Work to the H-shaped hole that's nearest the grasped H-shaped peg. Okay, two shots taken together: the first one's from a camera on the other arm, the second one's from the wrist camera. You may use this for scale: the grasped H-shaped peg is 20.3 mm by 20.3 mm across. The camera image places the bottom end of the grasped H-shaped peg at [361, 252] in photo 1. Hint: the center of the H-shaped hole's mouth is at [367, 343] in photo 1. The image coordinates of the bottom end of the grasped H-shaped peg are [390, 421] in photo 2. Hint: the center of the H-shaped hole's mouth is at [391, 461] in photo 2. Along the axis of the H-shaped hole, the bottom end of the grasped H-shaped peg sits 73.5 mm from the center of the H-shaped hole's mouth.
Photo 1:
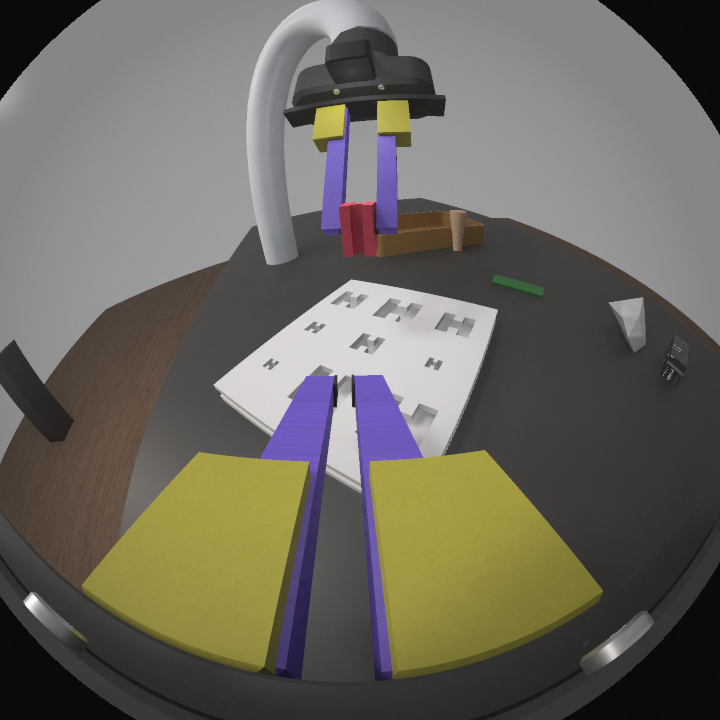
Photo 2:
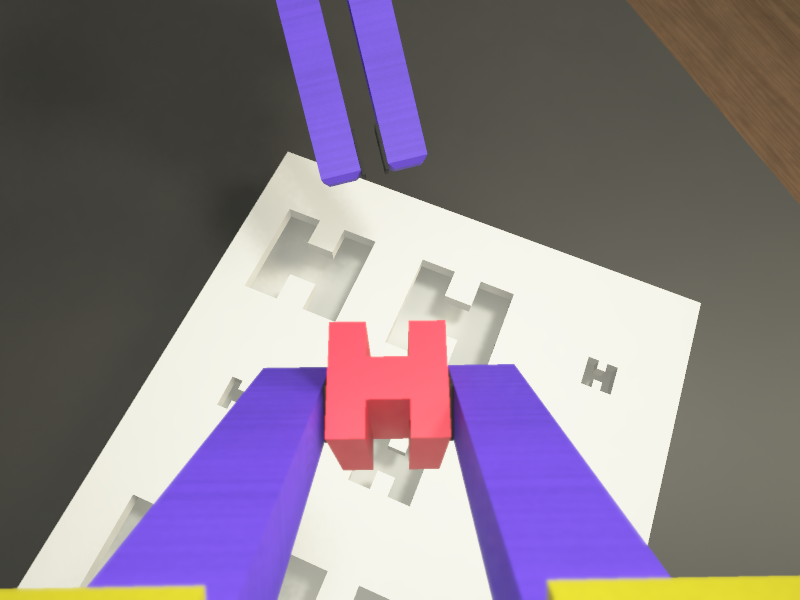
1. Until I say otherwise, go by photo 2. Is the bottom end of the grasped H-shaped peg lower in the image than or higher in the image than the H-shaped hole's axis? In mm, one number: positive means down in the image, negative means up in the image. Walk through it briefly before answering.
Tip at [390, 421], H-shaped hole at [391, 461]
Gap along the axis ≈ 73.5 mm
Pushed straight in, it lands at [384, 477]
Its miss has a component of 16.4 px down in the image
Scale that way ≈ 3.13 px/mm
Offset = 16.4 / 3.13 = 5.2 mm
Answer: 5.2
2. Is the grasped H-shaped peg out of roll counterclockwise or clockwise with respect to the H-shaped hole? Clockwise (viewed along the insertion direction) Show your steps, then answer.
Across its tip, its midline runs from [344, 422] to [437, 421]
Matched to the H-shaped hole, that would run from [348, 404] to [434, 439]
So it's rolled about 23° counterclockwise
Answer: counterclockwise
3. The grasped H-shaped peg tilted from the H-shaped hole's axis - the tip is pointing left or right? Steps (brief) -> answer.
Tip at [390, 421]
30 mm back along its center line: [388, 382]
If it were straight, that would be at [395, 378]
The difference has a component of 7.7 px left
At about 5.79 px/mm, that's 7.7 / 5.79 = 1.3 mm
Its tail end leans asin(1.3 / 30) = 2° that way, so its tip points right
Answer: right
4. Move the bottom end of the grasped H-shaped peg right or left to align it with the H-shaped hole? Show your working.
Tip at [390, 421], H-shaped hole at [391, 461]
Gap along the axis ≈ 73.5 mm
Pushed straight in, it lands at [384, 477]
Its miss has a component of 7.0 px left
Scale that way ≈ 3.06 px/mm
Offset = 7.0 / 3.06 = 2.3 mm
Answer: right
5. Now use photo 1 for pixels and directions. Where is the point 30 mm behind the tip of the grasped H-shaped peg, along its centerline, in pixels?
[358, 208]
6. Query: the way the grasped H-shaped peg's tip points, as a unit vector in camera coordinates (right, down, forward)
[0.08, 0.79, 0.61]
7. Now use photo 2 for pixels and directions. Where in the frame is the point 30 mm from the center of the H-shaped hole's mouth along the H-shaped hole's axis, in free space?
[394, 441]
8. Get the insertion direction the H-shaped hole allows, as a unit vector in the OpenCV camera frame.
[-0.04, 0.42, 0.91]
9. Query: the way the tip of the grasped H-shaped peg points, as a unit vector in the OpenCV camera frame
[0.00, 0.40, 0.92]
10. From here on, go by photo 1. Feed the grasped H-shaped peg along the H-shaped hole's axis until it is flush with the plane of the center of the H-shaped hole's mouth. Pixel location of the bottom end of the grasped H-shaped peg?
[371, 339]
